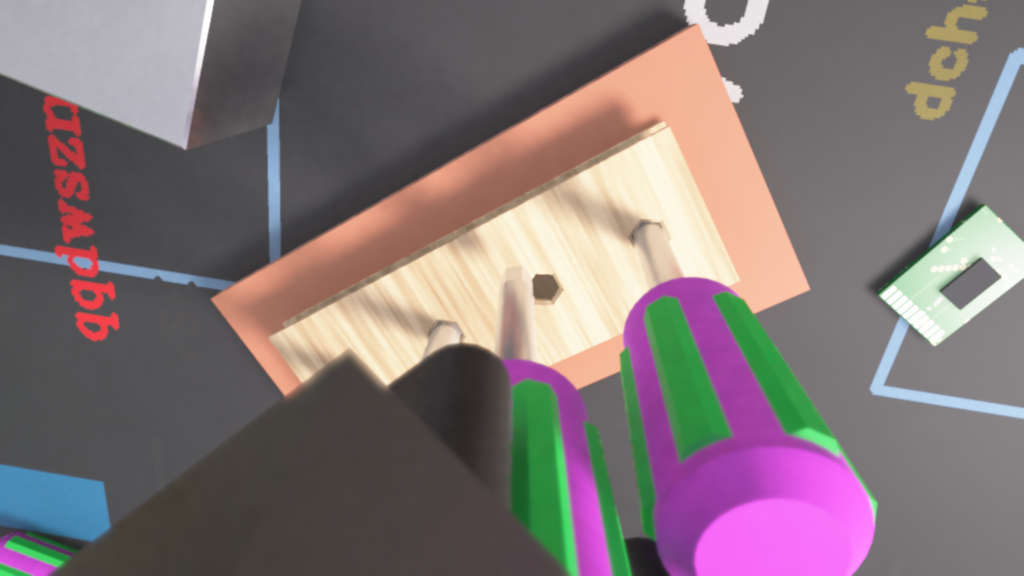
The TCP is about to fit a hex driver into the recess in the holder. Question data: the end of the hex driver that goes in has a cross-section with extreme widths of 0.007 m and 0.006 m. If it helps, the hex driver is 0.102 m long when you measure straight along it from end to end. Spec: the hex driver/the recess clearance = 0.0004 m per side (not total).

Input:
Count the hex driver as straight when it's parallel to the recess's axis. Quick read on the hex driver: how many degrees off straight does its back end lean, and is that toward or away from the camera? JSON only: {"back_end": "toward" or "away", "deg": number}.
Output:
{"back_end": "toward", "deg": 3}
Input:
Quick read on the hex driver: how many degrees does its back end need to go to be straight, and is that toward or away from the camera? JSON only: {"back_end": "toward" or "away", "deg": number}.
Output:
{"back_end": "away", "deg": 3}
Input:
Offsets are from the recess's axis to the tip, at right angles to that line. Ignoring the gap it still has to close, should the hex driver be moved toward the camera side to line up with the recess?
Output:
No
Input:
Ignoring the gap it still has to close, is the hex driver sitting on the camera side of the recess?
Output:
Yes
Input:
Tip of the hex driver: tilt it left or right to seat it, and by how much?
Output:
Right by 4°
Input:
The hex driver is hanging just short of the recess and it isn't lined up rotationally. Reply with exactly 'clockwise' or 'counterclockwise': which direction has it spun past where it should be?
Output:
counterclockwise
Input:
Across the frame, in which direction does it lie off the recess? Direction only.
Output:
left
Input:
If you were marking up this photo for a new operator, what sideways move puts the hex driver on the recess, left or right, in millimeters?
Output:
Right, 6 mm
